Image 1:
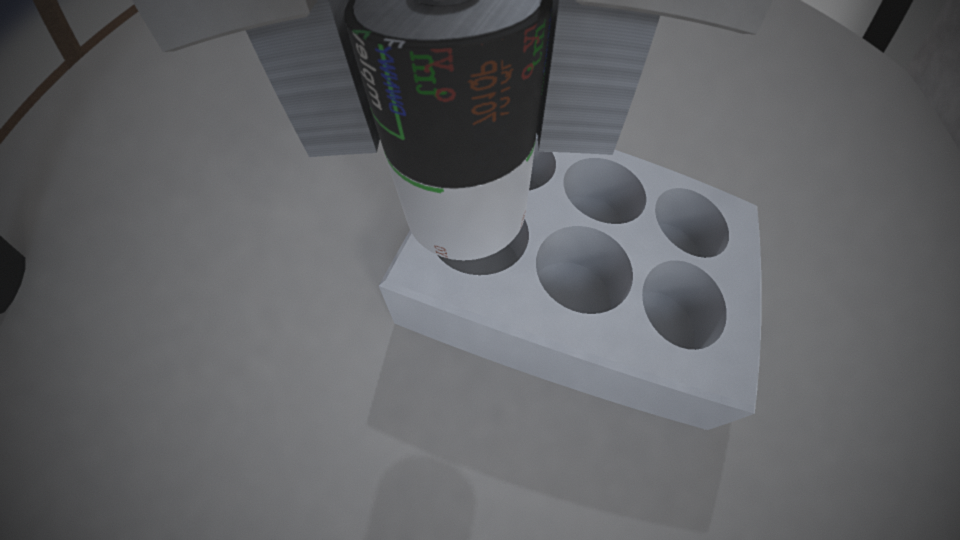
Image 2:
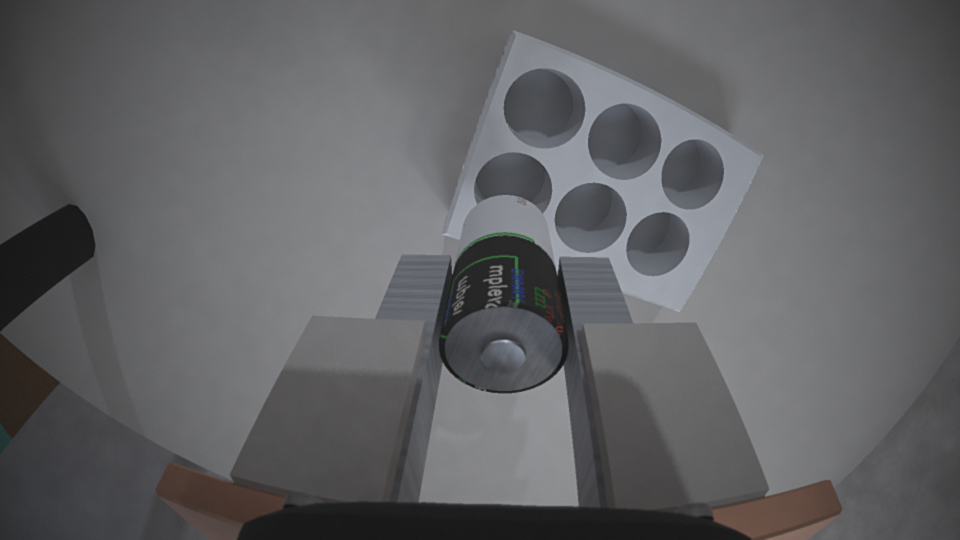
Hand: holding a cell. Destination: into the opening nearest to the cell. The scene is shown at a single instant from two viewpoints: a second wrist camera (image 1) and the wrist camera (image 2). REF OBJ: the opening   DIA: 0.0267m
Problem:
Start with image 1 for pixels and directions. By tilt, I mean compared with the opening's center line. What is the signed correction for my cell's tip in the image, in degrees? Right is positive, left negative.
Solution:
-2°

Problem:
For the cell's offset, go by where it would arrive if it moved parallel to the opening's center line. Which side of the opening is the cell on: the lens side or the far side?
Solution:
the lens side

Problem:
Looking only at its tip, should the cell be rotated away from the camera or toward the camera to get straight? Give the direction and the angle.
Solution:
Toward the camera, 5°

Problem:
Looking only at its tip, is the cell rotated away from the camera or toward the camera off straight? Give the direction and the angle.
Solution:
Away from the camera, 5°

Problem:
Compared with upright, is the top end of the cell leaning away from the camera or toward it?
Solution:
toward

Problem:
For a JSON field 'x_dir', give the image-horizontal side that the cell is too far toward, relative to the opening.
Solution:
left

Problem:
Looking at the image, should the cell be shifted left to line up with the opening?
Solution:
No
